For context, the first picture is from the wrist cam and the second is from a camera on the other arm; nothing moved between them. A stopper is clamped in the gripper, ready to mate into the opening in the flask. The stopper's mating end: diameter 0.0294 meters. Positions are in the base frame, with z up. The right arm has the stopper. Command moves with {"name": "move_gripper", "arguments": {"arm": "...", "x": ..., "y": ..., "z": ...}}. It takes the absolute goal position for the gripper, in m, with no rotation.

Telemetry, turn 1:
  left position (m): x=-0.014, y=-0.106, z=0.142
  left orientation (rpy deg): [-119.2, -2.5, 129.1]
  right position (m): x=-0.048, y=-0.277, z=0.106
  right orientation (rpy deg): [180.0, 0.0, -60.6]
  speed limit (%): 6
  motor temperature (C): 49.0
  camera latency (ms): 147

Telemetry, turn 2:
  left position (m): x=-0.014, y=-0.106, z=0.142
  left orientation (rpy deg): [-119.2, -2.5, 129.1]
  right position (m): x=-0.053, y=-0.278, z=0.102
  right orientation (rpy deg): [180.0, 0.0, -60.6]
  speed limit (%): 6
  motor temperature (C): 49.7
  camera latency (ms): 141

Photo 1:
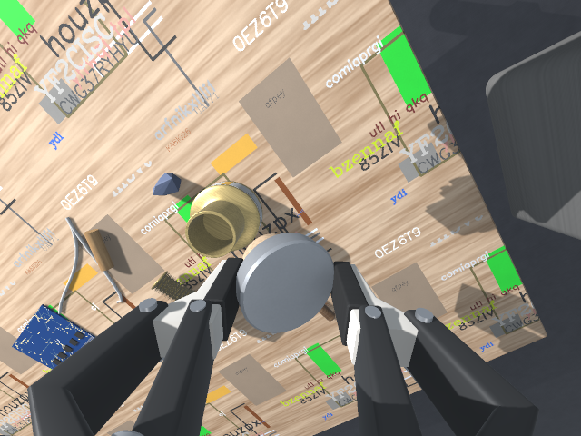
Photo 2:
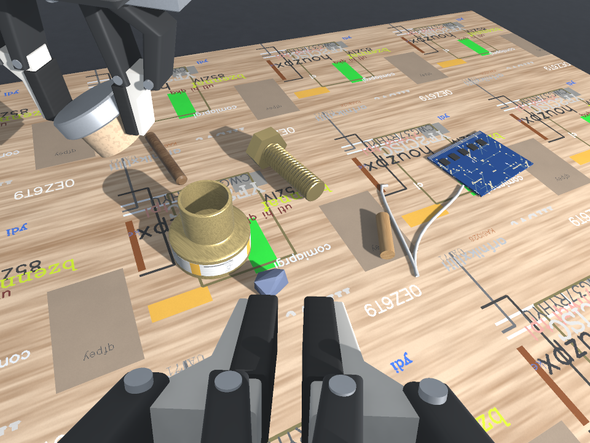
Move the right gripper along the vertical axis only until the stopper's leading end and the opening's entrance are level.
{"name": "move_gripper", "arguments": {"arm": "right", "x": -0.053, "y": -0.278, "z": 0.064}}
